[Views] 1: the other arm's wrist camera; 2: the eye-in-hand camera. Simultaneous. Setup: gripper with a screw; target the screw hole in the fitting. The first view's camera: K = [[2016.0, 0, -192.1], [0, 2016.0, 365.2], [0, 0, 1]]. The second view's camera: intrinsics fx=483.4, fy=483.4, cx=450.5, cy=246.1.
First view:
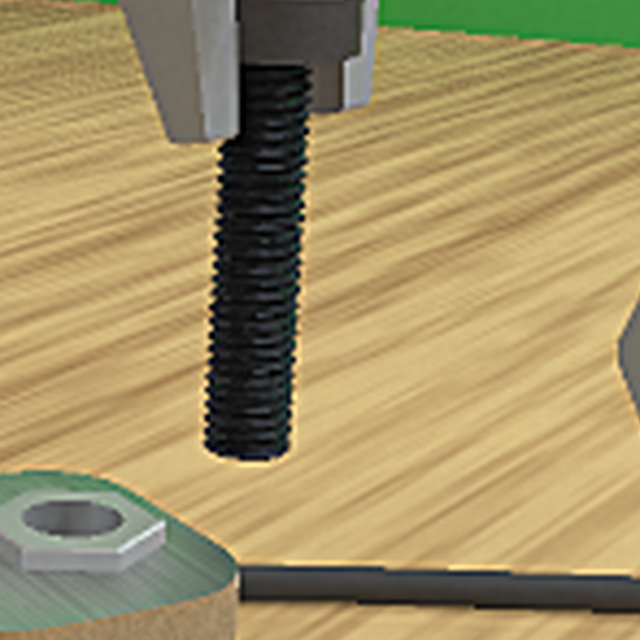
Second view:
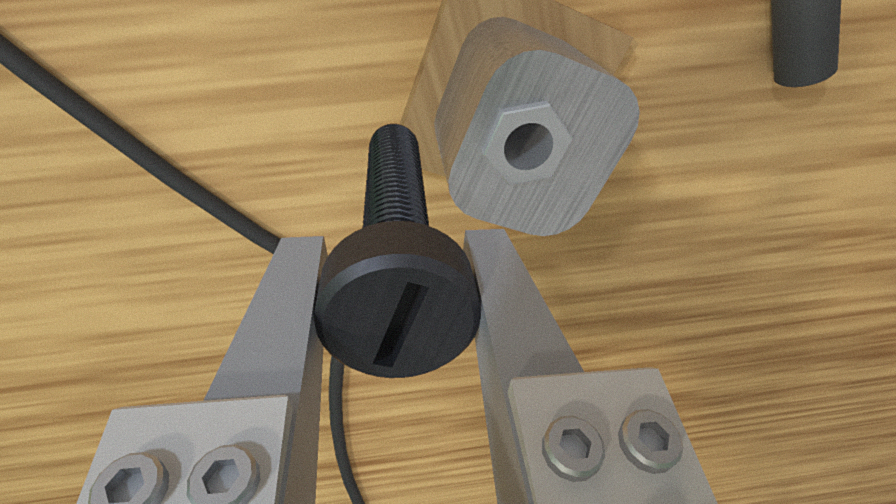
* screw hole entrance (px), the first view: (71, 518)
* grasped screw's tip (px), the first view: (246, 447)
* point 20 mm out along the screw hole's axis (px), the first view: (74, 365)
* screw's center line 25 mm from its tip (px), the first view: (256, 268)
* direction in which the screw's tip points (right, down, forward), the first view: [0.01, 0.96, 0.29]
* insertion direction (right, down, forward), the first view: [0.02, 0.96, 0.29]
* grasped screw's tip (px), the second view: (393, 146)
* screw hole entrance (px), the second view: (528, 147)
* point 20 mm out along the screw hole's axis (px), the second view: (551, 183)
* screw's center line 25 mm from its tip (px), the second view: (395, 195)
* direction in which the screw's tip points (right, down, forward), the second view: [-0.11, -0.56, 0.82]
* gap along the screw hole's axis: 1.2 mm
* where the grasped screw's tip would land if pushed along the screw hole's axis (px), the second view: (393, 144)
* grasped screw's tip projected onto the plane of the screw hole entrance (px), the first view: (245, 456)
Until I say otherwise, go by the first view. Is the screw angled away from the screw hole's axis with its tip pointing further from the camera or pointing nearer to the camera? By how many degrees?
0°
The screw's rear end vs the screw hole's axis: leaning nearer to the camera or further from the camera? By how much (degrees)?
0°
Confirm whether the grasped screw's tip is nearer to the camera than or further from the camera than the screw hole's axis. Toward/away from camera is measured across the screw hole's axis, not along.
further
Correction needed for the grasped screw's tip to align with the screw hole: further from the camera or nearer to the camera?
nearer
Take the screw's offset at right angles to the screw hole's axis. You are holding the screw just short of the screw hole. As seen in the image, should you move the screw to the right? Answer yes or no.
No
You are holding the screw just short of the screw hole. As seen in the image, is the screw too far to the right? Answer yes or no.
Yes
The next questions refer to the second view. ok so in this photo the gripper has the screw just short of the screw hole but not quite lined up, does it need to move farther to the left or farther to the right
farther to the right
